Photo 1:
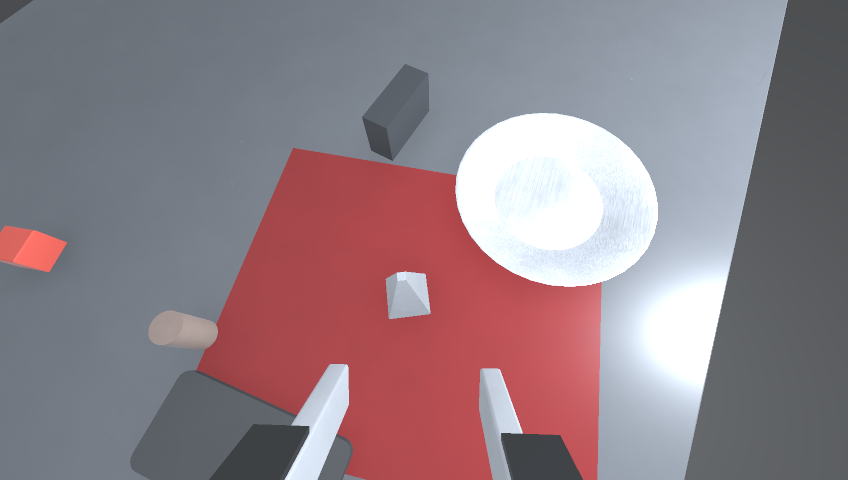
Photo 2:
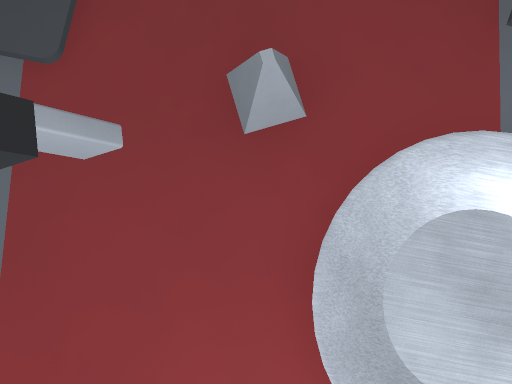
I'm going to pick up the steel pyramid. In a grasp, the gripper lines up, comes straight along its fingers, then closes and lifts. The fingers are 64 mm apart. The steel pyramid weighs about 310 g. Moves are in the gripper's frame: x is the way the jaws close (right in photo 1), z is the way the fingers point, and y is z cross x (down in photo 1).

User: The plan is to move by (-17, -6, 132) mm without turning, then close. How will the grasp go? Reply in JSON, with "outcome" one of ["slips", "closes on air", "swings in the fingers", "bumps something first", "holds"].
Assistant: {"outcome": "holds"}
